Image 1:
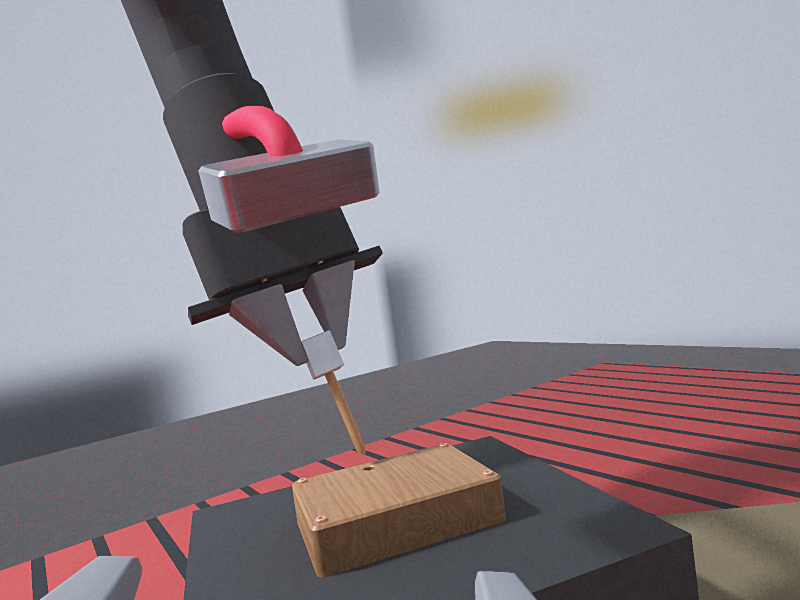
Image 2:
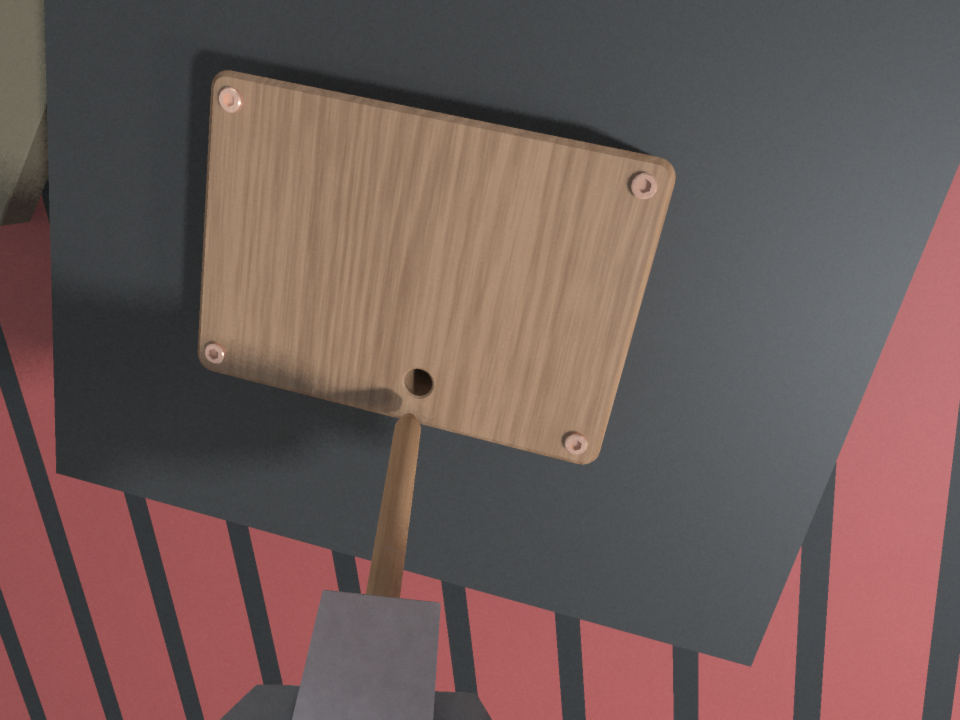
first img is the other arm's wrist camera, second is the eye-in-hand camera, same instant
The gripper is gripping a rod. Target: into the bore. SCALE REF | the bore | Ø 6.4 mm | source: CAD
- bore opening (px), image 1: (369, 468)
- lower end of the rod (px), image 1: (363, 454)
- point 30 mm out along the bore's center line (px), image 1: (361, 414)
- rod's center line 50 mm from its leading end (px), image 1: (328, 372)
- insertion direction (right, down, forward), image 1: [0.14, 0.99, 0.04]
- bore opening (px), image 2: (417, 383)
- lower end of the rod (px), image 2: (409, 418)
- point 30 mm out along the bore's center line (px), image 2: (373, 439)
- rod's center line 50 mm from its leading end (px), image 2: (377, 629)
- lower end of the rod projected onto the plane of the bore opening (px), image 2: (417, 407)
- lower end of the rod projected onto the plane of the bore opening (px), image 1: (365, 465)

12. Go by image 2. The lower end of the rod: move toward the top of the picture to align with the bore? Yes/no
yes

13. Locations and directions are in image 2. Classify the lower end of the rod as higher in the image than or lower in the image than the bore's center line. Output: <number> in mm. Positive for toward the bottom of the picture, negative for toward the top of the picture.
+5.7

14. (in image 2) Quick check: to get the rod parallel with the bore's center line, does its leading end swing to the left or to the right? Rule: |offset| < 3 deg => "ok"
right

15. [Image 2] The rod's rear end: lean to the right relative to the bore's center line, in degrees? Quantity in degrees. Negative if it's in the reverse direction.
+9.1

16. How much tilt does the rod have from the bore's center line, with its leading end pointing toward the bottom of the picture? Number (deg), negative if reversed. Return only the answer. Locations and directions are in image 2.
-16.9

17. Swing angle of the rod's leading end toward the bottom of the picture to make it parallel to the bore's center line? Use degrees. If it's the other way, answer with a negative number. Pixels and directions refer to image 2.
+16.9

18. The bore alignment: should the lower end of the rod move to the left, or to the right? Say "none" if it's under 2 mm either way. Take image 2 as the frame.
none

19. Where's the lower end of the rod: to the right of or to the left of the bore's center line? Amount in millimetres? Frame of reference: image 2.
left, 0.3 mm

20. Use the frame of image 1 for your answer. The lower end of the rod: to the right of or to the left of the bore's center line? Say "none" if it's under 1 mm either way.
left

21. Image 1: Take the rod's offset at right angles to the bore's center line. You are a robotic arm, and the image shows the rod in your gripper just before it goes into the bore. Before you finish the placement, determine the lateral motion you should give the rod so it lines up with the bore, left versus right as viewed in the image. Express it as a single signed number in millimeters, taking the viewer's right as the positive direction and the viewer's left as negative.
+2.0 mm
